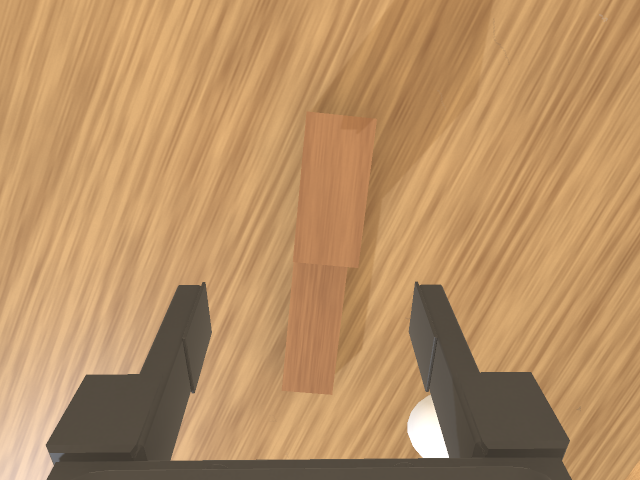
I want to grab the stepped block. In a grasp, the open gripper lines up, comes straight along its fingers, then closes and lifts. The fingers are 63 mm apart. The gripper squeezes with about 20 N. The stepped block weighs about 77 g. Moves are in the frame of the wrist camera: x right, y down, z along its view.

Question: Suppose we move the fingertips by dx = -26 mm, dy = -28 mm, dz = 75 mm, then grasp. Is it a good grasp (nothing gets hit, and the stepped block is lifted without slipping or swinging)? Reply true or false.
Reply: false

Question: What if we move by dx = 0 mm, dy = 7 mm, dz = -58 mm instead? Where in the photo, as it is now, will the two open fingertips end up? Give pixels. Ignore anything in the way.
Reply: (135, 388) and (471, 386)

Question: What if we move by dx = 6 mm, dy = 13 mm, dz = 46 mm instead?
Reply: (249, 323) and (403, 322)
